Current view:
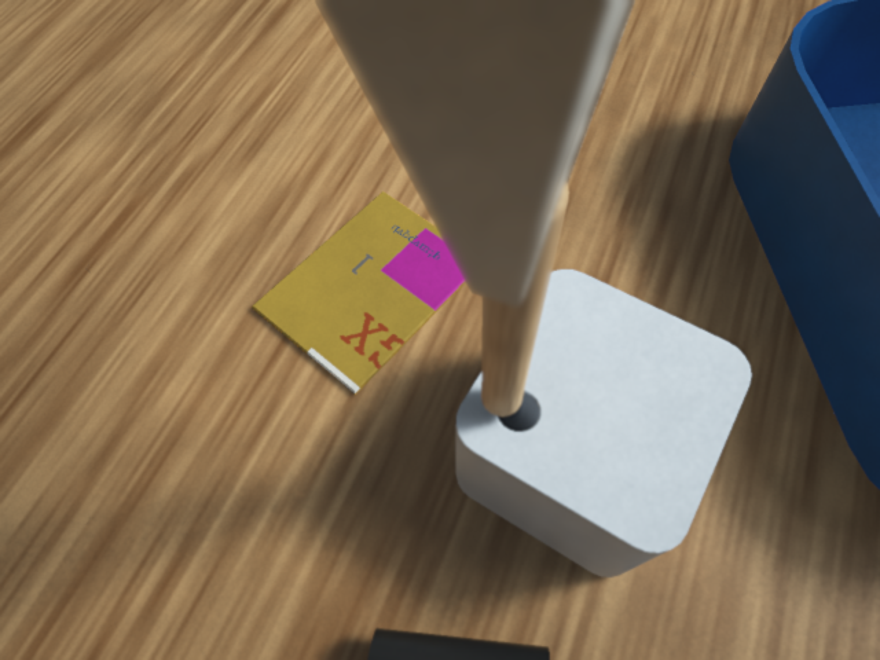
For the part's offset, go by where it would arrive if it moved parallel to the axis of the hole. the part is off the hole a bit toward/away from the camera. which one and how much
away, 0.8 mm
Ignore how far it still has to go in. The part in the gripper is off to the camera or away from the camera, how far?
Away from the camera, 0.8 mm.
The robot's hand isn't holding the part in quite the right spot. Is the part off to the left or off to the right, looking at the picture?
It's off to the left.
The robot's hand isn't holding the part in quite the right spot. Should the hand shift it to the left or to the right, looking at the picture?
It should shift it to the right.
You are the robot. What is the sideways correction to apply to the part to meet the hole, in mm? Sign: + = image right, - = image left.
+4.3 mm
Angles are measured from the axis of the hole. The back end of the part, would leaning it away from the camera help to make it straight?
Yes
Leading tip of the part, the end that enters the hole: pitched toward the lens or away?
Away
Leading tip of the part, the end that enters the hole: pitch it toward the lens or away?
Toward the lens
